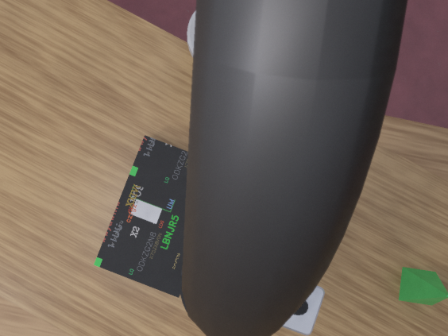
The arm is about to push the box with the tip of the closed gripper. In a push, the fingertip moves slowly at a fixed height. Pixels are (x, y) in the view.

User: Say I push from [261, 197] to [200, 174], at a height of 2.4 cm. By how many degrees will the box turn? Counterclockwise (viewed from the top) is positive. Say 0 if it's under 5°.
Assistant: 14
